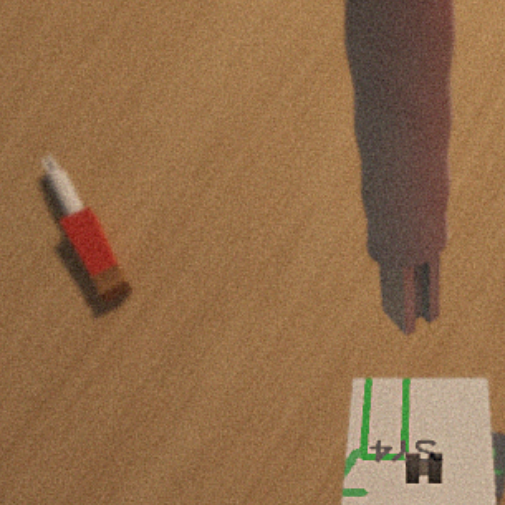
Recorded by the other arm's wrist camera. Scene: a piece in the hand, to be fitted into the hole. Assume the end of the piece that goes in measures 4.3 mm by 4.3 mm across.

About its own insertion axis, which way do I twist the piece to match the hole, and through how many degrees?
Clockwise, through 36 degrees.
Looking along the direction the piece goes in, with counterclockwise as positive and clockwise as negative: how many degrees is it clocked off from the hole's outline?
36°
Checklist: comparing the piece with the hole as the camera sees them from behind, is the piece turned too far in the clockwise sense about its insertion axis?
No
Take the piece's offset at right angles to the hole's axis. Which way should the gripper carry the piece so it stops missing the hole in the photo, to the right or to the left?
It should carry it to the right.
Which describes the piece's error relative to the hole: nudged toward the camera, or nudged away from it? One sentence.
It's nudged away from the camera.
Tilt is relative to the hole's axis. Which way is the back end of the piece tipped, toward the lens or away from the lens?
Toward the lens
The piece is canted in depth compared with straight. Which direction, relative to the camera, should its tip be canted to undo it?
Toward the camera
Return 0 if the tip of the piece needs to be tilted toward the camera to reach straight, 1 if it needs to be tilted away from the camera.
0
